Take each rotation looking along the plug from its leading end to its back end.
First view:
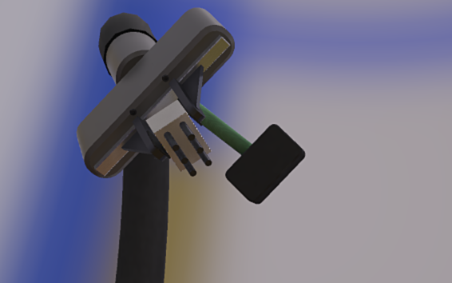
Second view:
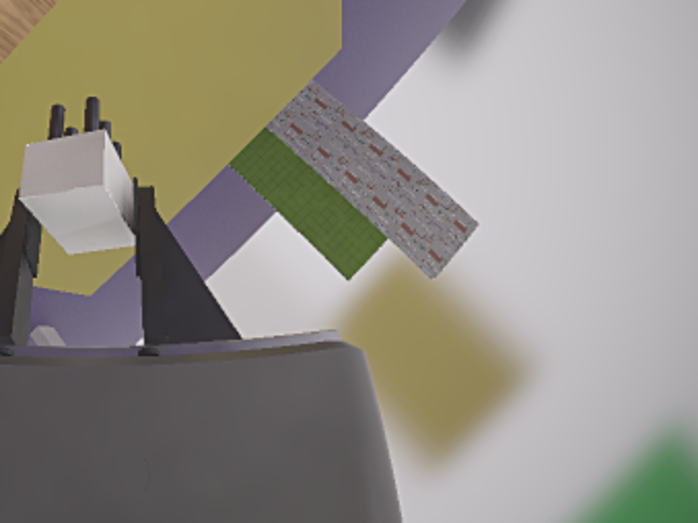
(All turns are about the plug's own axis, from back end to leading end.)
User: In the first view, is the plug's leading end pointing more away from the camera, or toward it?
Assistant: toward
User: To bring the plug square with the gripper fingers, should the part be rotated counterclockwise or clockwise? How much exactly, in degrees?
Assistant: 15° counterclockwise
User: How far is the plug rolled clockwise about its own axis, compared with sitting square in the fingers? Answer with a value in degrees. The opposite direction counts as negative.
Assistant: 15
